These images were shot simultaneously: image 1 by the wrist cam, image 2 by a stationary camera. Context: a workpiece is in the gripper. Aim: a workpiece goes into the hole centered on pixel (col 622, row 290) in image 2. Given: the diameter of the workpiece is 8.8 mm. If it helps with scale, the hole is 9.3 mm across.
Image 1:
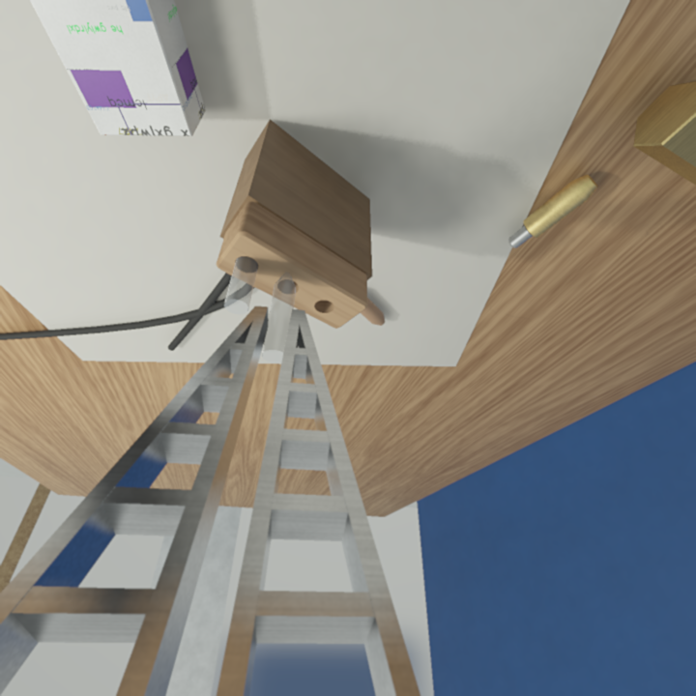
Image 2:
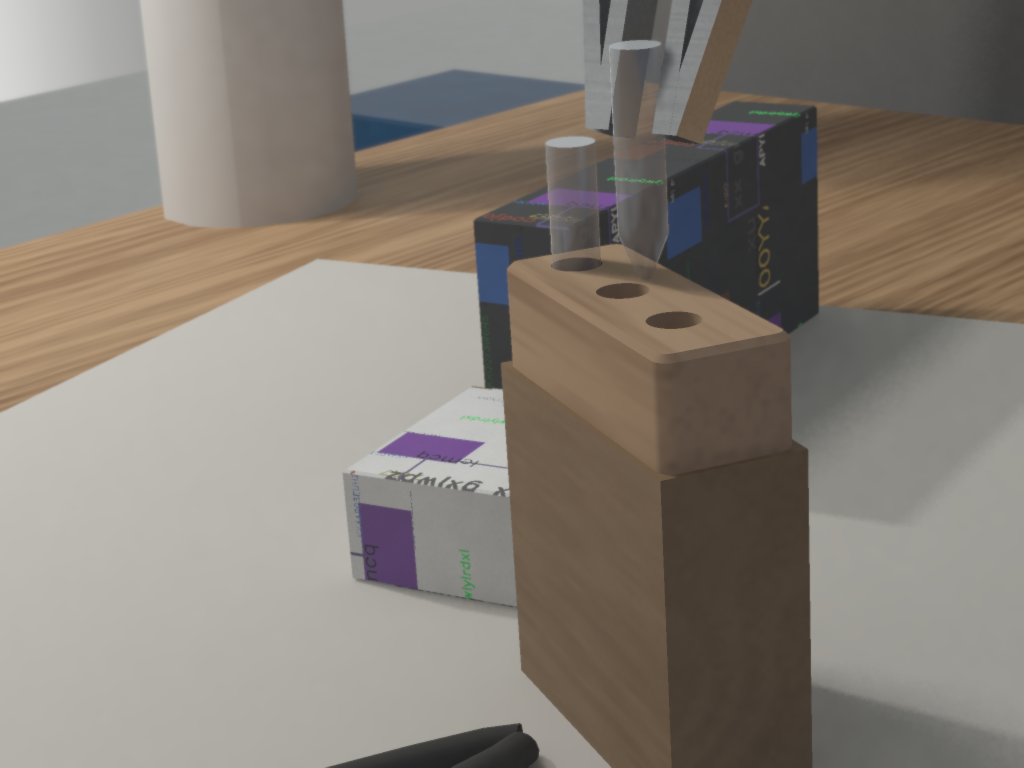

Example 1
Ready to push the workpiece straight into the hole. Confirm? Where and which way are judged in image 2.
No. Move the workpiece 4 mm left and 7 mm to the near side. Then guide it straight in.
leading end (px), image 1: [287, 274]
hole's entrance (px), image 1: [288, 287]
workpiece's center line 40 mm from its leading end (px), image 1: [274, 354]
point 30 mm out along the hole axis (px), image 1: [279, 343]
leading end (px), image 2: [645, 277]
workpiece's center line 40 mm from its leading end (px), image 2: [635, 49]
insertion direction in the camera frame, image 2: [0.06, 0.94, 0.33]
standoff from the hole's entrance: 0 mm
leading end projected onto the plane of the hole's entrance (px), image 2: [645, 278]
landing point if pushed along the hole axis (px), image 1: [287, 273]
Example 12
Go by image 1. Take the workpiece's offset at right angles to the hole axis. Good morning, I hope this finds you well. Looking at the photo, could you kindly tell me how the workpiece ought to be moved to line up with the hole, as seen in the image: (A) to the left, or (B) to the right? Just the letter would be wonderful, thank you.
B
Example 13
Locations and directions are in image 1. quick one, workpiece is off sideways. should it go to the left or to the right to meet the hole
to the right
